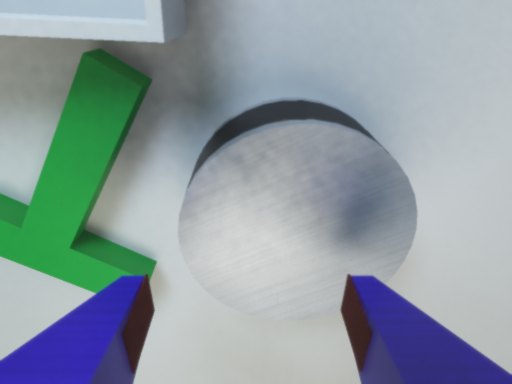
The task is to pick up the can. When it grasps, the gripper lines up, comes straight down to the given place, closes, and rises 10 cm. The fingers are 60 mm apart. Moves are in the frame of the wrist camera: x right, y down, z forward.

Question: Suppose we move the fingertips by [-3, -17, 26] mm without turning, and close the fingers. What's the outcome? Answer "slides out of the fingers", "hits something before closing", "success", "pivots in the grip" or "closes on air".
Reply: hits something before closing

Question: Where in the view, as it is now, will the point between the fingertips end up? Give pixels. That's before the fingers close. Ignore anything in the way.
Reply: [241, 229]
